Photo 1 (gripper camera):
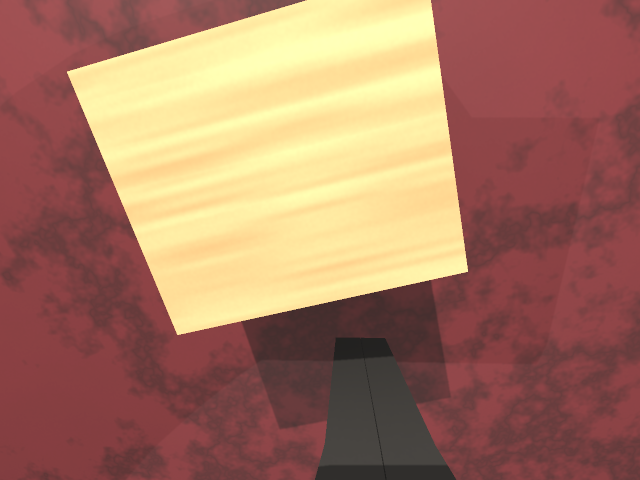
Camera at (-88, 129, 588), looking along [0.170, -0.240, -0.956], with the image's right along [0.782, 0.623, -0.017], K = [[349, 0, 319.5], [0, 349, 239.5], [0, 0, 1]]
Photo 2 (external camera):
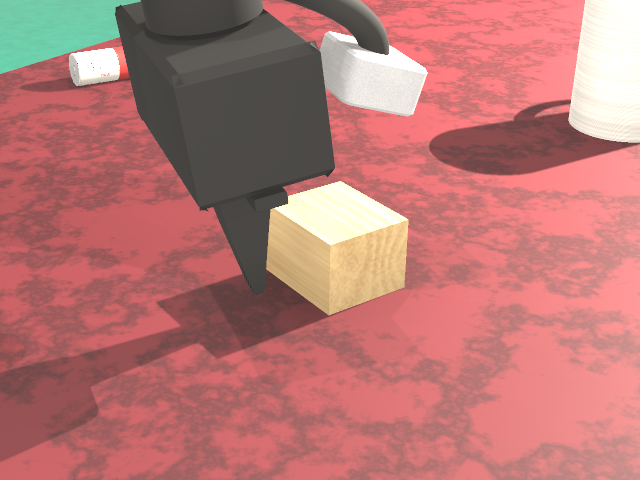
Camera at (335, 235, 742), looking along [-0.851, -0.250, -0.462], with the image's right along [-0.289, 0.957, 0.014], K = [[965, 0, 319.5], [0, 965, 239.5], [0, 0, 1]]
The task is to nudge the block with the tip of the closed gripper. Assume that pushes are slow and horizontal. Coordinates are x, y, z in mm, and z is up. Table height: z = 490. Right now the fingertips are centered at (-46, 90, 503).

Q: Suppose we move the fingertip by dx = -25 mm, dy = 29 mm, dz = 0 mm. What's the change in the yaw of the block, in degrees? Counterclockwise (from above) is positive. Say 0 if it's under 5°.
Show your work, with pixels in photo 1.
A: The push goes from (359, 342) to (360, 208).
In photo 1, it goes mostly up.
The center of mass is at (292, 167).
The push's line passes right of the center of mass.
Pushing up, right of the center of mass, turns it counterclockwise.
Answer: 10
